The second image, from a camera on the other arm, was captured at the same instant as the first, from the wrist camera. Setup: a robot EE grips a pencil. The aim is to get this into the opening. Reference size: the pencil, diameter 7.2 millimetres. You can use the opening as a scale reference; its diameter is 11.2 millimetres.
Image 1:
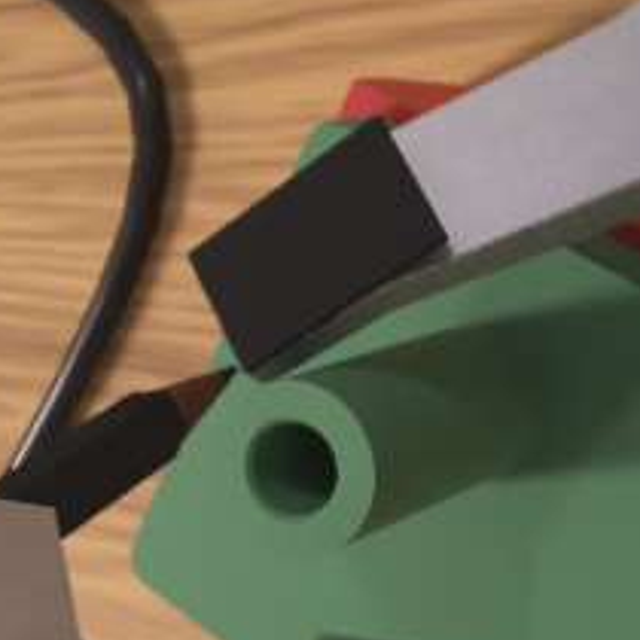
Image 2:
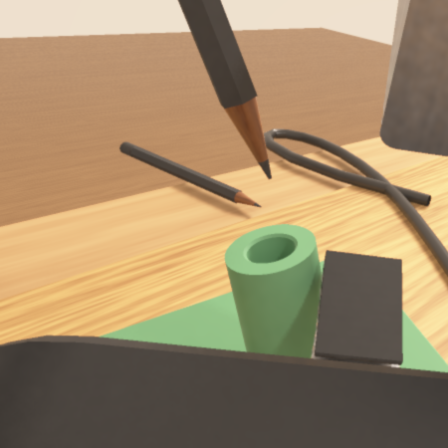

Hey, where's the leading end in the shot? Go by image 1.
[235, 368]
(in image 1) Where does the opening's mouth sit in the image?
[291, 470]
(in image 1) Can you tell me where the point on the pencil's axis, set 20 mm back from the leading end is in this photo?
[133, 439]
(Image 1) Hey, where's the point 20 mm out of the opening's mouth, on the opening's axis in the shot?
[193, 507]
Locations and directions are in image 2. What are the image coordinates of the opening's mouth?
[270, 247]
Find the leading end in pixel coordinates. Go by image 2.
[270, 178]
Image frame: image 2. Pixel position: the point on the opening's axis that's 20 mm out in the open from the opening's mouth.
[254, 169]
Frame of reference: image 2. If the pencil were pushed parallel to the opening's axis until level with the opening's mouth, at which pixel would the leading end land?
[291, 290]
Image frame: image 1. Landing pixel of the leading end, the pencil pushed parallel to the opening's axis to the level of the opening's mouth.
[365, 331]
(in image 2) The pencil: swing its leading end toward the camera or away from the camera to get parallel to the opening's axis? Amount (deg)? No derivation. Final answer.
4° away
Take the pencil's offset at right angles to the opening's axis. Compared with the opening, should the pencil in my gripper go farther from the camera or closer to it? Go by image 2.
It should go farther from the camera.
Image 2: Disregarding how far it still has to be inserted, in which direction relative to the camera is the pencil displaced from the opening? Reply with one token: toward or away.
toward
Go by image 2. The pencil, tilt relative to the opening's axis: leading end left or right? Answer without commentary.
right
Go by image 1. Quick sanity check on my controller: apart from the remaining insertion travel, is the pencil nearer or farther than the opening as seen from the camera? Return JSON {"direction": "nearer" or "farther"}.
{"direction": "nearer"}
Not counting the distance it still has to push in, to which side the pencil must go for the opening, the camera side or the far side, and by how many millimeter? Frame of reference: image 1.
To the far side, 14.0 mm.
